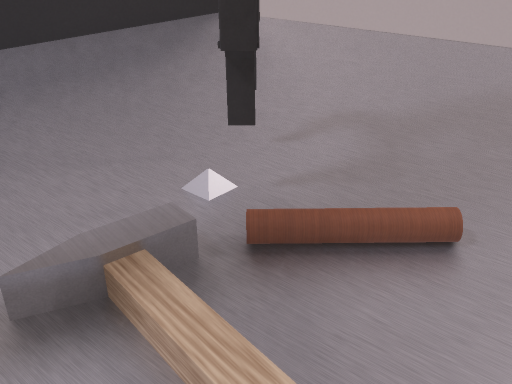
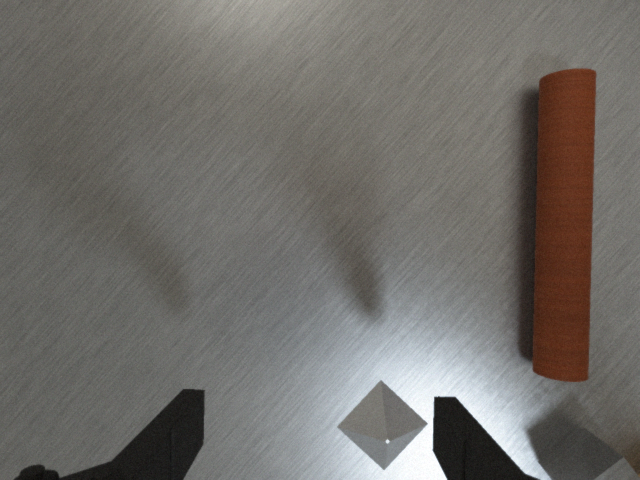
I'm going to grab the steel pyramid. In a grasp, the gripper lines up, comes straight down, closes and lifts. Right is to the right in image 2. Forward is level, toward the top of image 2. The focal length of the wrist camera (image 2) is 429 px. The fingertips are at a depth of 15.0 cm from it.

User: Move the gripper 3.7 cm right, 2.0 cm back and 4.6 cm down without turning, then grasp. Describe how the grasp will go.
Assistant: It slips out of the fingers as they lift.

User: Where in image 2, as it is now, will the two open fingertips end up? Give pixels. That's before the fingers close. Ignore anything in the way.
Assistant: (313, 417) and (488, 422)
